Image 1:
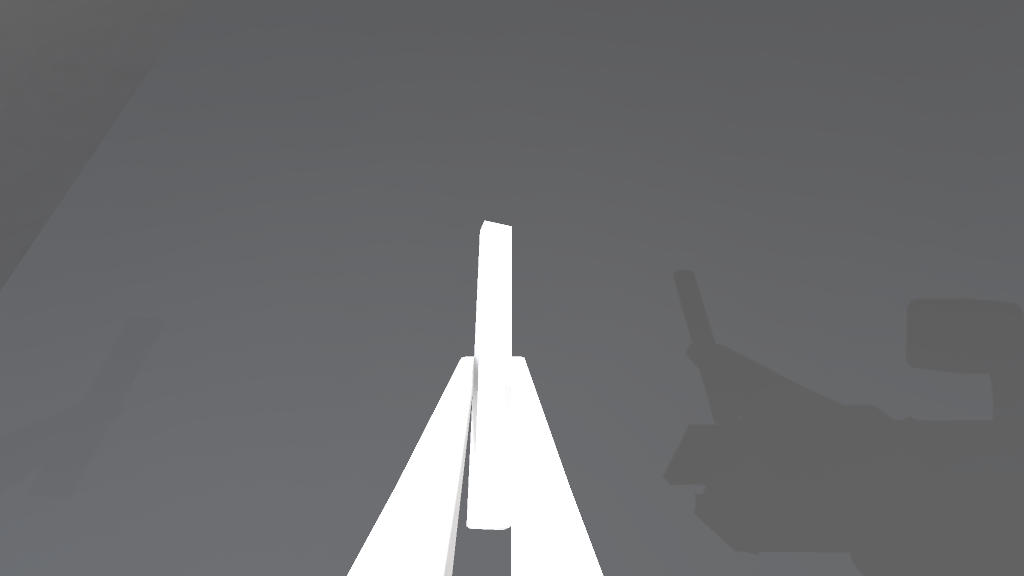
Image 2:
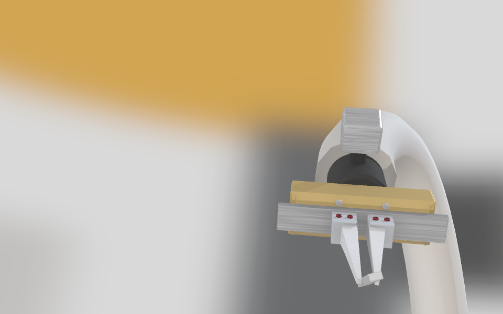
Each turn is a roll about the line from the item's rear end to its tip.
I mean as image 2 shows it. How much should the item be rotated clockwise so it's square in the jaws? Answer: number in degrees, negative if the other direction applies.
19
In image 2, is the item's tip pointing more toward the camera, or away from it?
Toward
